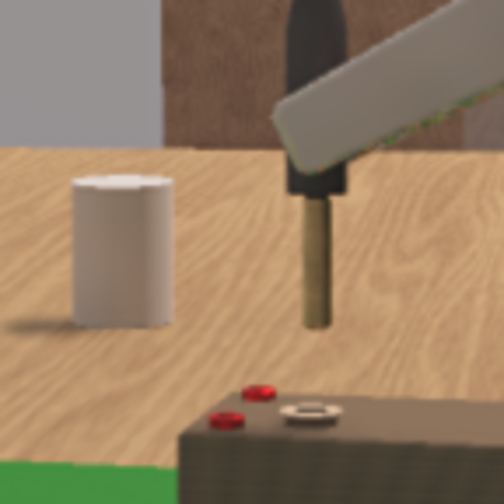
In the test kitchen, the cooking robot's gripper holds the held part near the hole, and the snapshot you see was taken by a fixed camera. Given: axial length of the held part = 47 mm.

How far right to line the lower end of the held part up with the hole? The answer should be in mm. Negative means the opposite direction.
-0.8
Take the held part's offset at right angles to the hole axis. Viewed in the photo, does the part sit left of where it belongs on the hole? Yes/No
No
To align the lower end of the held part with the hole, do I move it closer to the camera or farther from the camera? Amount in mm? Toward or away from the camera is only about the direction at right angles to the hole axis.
Can't tell exactly from this view: probably between 2.0 mm closer and 9.0 mm farther. I'd look again from closer, or from another side.
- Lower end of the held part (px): (317, 329)
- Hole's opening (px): (311, 410)
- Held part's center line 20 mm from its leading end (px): (316, 179)
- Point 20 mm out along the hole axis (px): (310, 261)
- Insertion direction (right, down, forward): [0.00, 1.00, -0.04]
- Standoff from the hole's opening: 11.0 mm
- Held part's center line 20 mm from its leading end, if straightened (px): (316, 180)
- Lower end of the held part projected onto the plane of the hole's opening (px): (317, 411)
